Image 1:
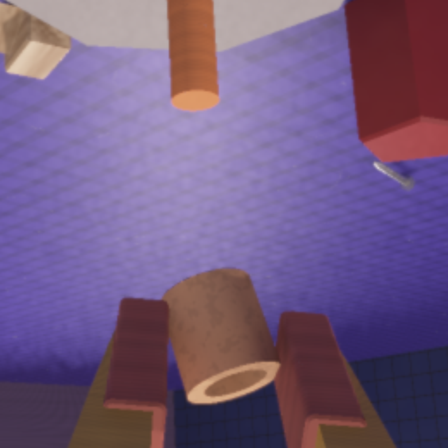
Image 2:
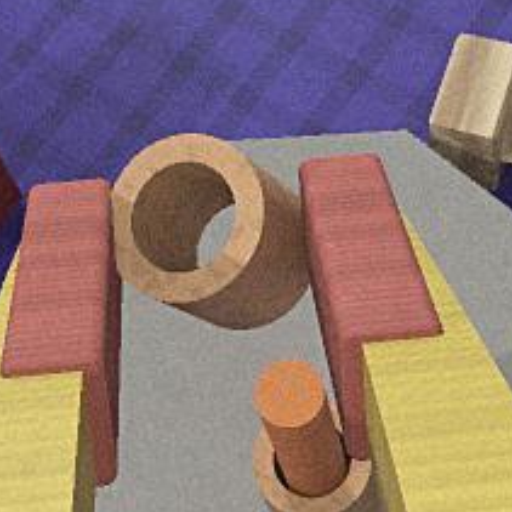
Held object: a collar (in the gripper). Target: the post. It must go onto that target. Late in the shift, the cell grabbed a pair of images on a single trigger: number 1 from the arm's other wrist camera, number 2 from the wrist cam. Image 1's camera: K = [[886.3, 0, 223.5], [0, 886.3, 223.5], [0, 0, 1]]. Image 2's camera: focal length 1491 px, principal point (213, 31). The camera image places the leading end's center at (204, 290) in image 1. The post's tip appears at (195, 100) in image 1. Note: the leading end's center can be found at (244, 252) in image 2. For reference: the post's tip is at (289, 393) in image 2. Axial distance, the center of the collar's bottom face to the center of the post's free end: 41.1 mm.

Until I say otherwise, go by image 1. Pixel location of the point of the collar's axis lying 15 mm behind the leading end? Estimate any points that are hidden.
(226, 357)
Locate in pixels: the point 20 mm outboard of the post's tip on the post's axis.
(199, 188)
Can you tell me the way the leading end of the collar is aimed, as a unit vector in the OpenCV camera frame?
[-0.30, -0.85, 0.44]
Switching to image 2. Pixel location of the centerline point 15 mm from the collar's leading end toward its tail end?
(200, 226)
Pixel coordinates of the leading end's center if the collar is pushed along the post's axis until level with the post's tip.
(285, 371)
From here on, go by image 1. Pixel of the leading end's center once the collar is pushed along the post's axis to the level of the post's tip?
(195, 107)
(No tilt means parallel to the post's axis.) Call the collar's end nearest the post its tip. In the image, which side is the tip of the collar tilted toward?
Left
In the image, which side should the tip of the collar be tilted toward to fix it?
Right
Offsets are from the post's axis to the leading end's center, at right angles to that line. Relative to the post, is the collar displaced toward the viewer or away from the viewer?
Away from the viewer
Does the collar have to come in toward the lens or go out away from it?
in
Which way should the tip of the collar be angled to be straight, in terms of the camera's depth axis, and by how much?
Toward the camera, 10.5°
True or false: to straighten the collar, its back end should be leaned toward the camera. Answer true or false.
false
